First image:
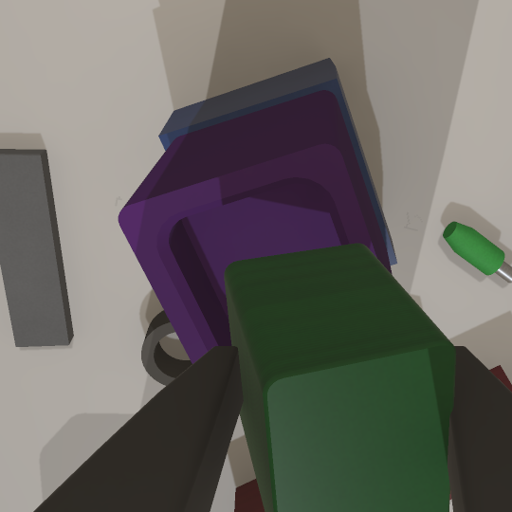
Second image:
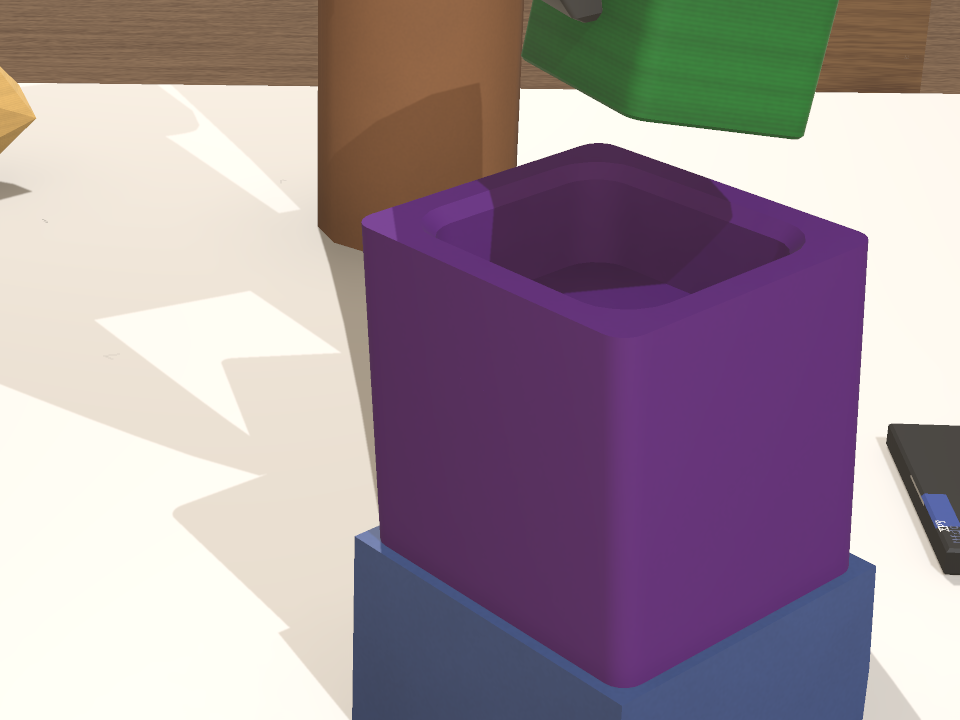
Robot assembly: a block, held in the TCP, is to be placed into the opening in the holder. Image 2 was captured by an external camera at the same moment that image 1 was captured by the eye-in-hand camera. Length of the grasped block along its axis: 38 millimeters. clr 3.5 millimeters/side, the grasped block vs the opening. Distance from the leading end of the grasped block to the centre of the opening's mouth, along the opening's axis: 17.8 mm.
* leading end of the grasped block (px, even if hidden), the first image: [303, 333]
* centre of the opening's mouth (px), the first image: [272, 289]
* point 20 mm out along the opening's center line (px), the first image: [265, 341]
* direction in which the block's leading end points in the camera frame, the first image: [-0.34, -0.36, 0.87]
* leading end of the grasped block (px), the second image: [657, 97]
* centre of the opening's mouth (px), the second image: [609, 229]
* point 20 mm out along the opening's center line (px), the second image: [609, 89]
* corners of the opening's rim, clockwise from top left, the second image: [417, 220], [597, 160], [809, 238], [625, 311]
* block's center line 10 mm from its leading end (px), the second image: [674, 24]
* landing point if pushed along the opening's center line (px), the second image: [656, 220]
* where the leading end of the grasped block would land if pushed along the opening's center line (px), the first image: [305, 289]
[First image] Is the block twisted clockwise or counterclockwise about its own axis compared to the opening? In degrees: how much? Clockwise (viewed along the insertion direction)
17° clockwise
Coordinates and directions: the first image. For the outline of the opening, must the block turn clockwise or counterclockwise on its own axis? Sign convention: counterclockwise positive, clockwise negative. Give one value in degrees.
17
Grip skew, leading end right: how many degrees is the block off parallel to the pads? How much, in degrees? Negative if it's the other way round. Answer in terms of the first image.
-20
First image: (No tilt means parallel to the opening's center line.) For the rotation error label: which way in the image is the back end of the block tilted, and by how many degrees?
Right, 15°
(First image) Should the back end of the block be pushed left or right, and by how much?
Left, 15°
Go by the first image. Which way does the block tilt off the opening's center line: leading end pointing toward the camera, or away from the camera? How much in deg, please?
4° away
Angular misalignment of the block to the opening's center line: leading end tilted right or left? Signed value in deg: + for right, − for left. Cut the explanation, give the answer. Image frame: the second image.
-13
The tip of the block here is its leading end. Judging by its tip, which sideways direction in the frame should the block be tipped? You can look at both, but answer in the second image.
Right
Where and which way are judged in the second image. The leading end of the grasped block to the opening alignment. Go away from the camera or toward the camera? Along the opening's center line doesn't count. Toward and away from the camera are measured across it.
toward
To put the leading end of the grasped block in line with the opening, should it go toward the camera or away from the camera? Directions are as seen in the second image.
toward
